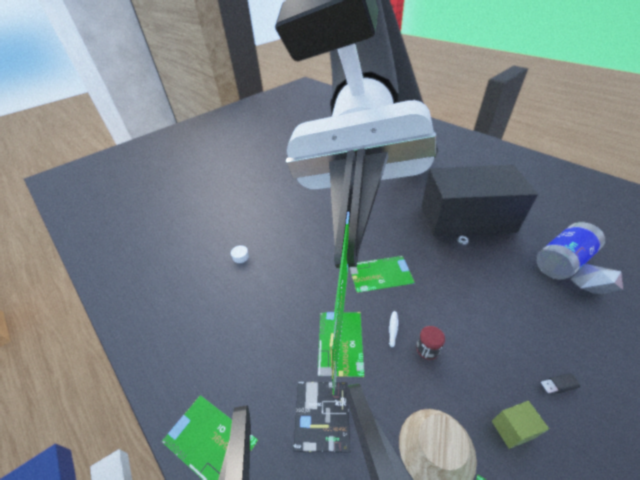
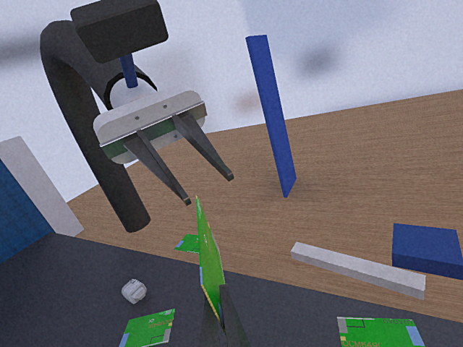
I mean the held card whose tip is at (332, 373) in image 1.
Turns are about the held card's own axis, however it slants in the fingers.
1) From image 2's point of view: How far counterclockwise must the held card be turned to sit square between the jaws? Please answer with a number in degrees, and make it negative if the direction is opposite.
-13
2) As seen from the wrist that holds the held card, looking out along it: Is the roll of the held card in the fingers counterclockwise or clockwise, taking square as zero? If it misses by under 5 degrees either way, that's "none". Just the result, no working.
counterclockwise
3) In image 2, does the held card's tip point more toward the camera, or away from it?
away
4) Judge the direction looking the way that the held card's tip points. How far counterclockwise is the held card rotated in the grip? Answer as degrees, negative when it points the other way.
+13
